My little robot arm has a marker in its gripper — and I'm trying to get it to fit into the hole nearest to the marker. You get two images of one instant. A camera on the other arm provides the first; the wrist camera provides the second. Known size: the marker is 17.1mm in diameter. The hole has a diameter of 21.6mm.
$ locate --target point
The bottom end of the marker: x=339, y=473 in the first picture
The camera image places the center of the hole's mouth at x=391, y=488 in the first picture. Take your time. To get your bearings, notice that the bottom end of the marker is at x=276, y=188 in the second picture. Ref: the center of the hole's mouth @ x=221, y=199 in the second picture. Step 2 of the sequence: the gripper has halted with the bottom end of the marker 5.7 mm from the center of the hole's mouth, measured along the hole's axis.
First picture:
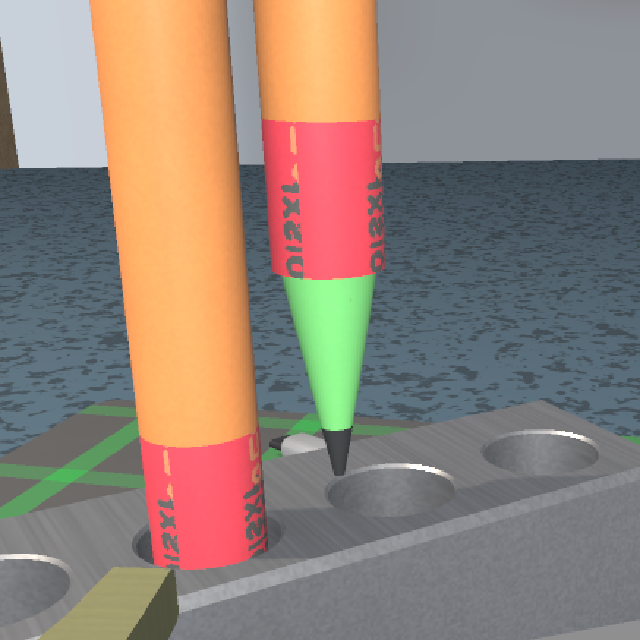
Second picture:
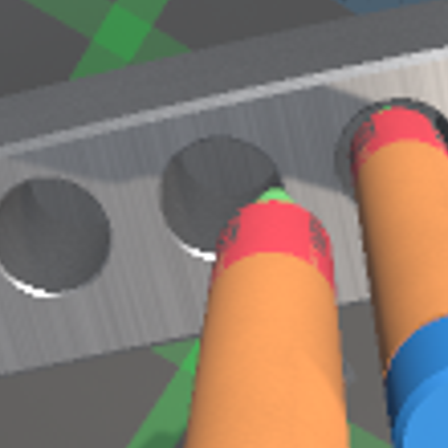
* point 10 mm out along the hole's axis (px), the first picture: x=389, y=434
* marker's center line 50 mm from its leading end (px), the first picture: x=323, y=162
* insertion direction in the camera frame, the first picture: [-0.02, 0.94, 0.33]
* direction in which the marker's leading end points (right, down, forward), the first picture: [-0.02, 0.94, 0.33]
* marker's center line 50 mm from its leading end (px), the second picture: x=272, y=296
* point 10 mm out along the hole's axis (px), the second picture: x=218, y=216
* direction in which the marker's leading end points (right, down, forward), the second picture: [-0.01, -0.42, 0.91]
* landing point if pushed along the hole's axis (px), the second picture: x=276, y=179
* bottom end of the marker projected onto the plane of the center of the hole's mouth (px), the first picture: x=341, y=505
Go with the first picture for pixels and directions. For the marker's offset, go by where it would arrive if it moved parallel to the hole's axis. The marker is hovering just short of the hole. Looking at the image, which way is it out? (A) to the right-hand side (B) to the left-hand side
B
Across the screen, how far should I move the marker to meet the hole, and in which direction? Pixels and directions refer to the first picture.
8.5 mm to the right
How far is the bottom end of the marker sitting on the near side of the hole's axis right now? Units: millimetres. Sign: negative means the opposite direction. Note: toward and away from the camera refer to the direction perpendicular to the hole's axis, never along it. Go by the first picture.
5.8
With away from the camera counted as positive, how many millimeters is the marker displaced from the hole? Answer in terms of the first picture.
-5.8 mm
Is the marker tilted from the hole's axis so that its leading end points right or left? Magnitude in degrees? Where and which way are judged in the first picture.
0.0 degrees
